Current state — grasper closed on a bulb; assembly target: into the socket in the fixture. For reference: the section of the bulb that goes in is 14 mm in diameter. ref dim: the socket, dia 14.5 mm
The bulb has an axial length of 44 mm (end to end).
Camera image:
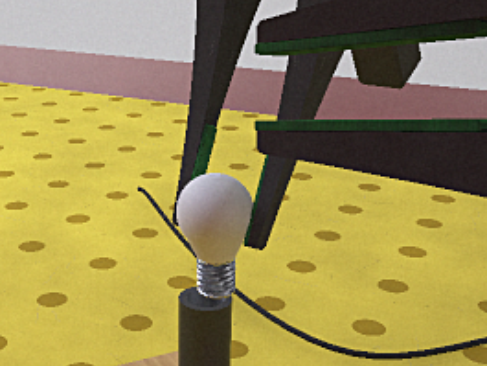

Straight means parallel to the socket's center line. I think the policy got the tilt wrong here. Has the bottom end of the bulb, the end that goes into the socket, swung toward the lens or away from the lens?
away
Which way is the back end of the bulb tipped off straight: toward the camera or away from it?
The back end is tipped toward the camera.
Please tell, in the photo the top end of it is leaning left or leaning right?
left
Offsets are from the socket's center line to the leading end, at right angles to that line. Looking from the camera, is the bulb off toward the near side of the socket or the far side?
Near side
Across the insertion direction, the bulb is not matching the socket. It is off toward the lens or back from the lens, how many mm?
Toward the lens, 10 mm.
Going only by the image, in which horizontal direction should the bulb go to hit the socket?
Leftward
